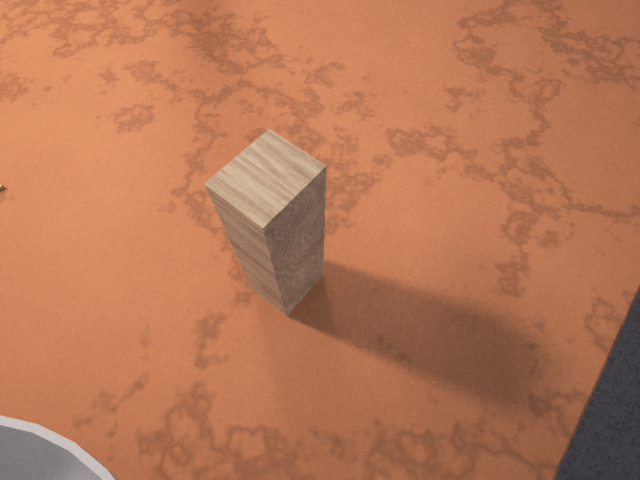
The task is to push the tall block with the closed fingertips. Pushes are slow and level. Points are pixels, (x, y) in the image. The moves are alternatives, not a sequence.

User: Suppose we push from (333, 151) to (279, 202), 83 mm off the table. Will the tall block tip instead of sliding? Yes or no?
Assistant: Yes

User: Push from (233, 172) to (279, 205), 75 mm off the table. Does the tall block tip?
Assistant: Yes

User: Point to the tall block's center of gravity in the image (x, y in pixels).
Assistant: (279, 241)
